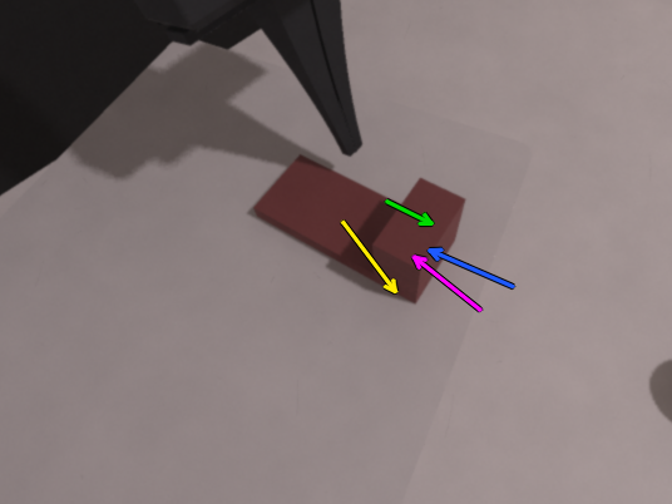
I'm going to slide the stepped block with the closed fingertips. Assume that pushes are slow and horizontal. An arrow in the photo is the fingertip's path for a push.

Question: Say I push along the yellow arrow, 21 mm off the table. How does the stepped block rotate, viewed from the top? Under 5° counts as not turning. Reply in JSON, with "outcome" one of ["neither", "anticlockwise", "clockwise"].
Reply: {"outcome": "anticlockwise"}
